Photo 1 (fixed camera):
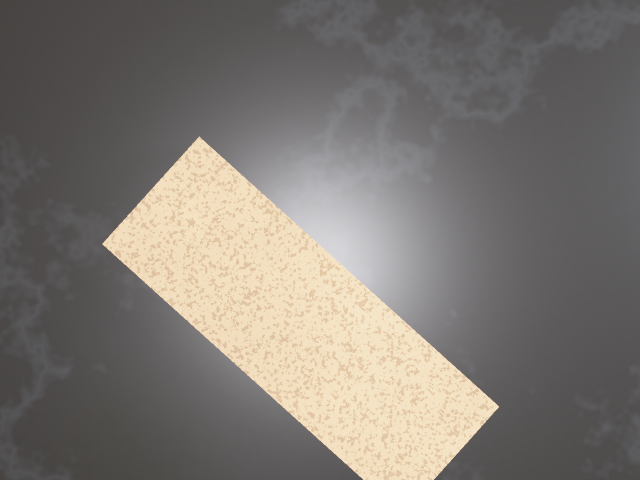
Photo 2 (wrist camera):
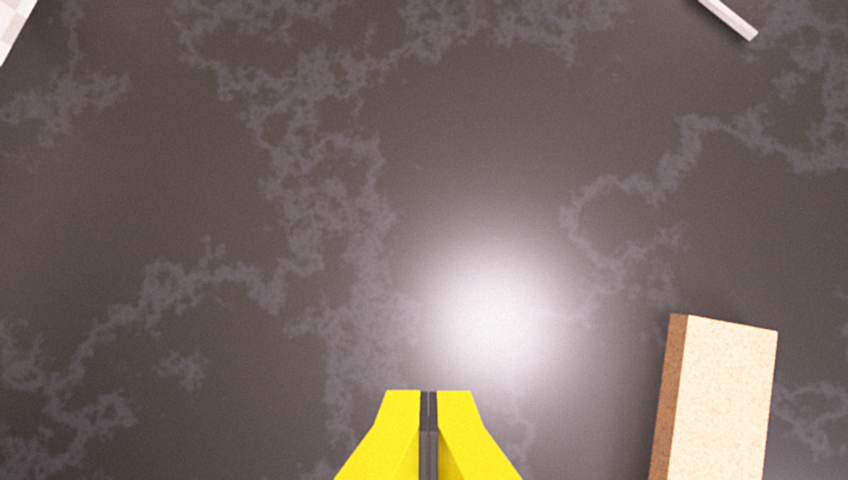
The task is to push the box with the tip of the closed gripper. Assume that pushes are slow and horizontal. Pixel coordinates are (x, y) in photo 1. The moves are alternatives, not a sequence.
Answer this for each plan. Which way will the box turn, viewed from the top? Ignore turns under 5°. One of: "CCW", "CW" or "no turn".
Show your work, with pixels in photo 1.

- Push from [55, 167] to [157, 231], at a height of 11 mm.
Center of mass: [301, 322]
The line of the push goes through the center of mass.
That leaves almost no lever to turn it.
Answer: no turn

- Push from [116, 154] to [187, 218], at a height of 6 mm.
Center of mass: [301, 322]
The line of the push goes through the center of mass.
That leaves almost no lever to turn it.
Answer: no turn

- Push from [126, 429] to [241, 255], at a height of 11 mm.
Center of mass: [301, 322]
Looking along the push, its line passes 32 mm left of the center of mass.
Pushing on the left turns it clockwise.
Answer: CW

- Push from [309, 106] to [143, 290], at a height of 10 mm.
Center of mass: [301, 322]
Looking along the push, its line passes 51 mm right of the center of mass.
Pushing on the right turns it counterclockwise.
Answer: CCW

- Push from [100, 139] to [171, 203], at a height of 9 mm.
Center of mass: [301, 322]
Looking along the push, its line passes 1 mm left of the center of mass.
That leaves almost no lever to turn it.
Answer: no turn

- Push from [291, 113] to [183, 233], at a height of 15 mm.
Center of mass: [301, 322]
Looking along the push, its line passes 54 mm right of the center of mass.
Pushing on the right turns it counterclockwise.
Answer: CCW

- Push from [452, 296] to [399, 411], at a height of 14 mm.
Center of mass: [301, 322]
Looking along the push, its line passes 46 mm left of the center of mass.
Pushing on the left turns it clockwise.
Answer: CW

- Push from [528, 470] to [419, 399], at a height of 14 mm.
Center of mass: [301, 322]
The line of the push goes through the center of mass.
That leaves almost no lever to turn it.
Answer: no turn
